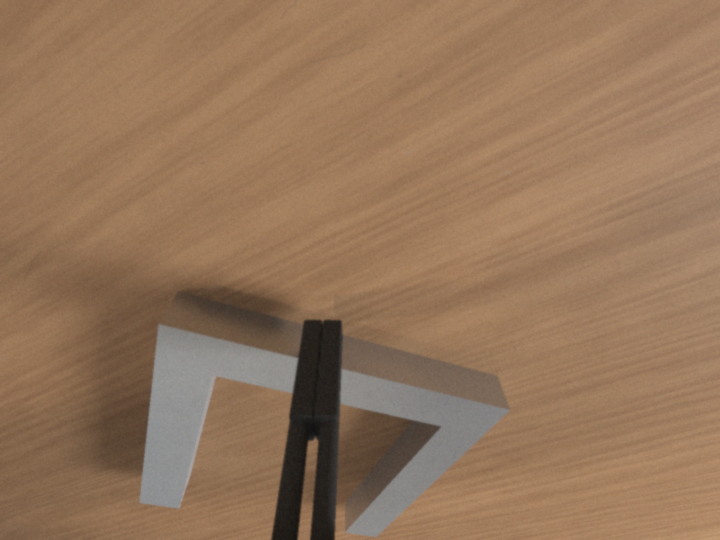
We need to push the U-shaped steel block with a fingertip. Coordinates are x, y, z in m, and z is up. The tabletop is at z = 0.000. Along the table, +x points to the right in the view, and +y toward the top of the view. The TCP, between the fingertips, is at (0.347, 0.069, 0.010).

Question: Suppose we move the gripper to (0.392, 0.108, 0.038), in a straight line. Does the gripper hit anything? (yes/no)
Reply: no
